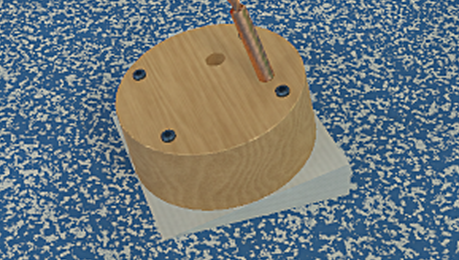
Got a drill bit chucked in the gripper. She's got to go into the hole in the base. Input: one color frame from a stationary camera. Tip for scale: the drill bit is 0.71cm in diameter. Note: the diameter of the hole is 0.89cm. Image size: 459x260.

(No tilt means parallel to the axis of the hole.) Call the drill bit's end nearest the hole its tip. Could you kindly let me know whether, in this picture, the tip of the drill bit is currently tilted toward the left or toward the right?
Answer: The tip is tilted toward the right.
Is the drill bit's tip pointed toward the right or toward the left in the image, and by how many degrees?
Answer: Toward the right, 9°
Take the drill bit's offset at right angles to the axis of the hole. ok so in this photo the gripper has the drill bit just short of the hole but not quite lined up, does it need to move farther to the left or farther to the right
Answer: farther to the left
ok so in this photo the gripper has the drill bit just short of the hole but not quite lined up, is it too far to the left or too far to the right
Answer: too far to the right
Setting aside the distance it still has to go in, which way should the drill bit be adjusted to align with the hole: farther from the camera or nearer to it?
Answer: Farther
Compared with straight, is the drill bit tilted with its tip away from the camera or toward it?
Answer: It's tilted with its tip toward the camera.
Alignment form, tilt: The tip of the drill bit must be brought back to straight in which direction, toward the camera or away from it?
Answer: The tip must be brought back 14° away from the camera.
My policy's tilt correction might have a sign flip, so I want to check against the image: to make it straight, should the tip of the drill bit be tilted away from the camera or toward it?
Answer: The tip should be tilted away from the camera.
